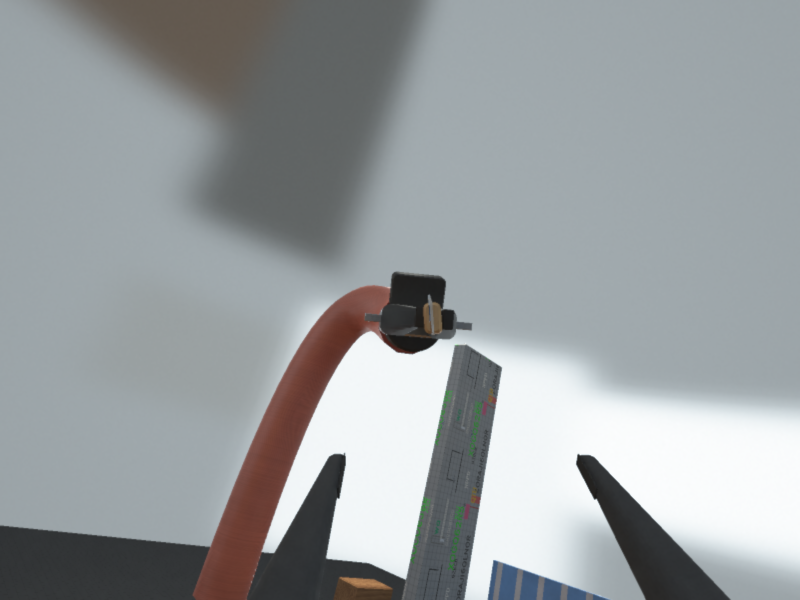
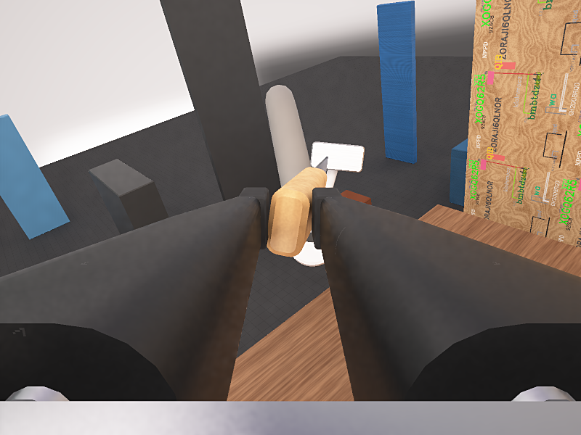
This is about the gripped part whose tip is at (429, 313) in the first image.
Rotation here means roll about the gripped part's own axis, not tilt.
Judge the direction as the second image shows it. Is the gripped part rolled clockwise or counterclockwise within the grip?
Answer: Clockwise

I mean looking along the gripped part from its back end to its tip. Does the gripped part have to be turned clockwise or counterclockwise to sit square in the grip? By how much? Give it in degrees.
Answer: 9° counterclockwise
